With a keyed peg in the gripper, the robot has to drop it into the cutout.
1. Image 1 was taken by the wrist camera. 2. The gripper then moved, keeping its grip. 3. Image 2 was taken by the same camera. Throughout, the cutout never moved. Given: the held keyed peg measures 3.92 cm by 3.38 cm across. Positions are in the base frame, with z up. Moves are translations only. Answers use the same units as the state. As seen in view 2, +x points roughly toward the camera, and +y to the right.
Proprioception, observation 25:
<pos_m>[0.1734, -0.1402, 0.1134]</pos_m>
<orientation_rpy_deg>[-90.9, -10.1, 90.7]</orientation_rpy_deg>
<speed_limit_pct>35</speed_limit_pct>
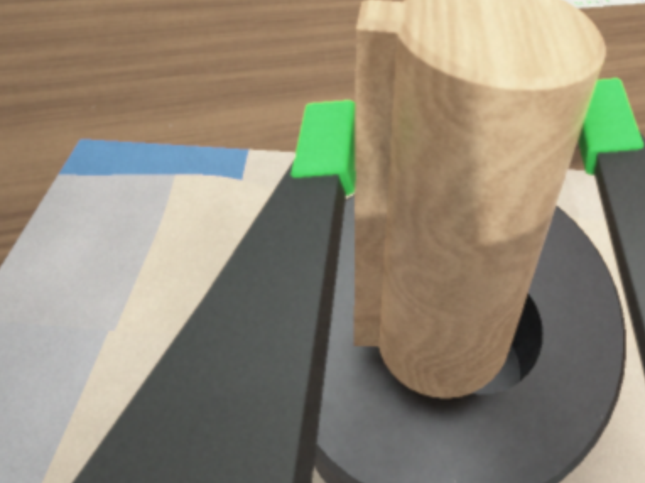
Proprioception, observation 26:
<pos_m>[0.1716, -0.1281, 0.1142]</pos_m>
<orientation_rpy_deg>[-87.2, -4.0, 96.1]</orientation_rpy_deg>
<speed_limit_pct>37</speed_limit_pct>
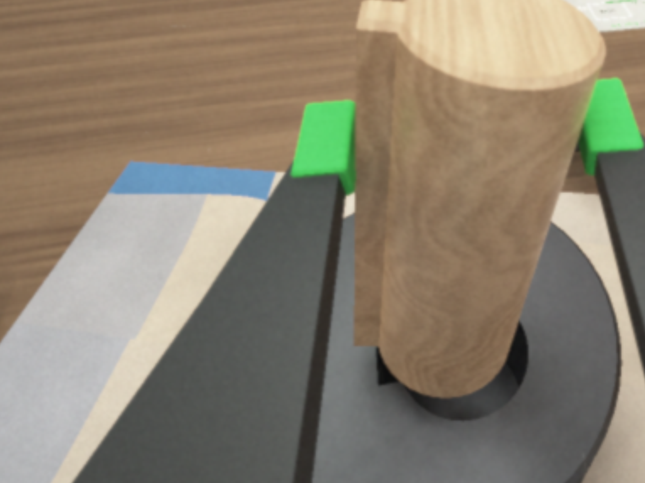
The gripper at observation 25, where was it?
[0.1734, -0.1402, 0.1134]
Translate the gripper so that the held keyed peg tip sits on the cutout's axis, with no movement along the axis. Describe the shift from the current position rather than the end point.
[-0.0002, 0.0048, 0.0000]
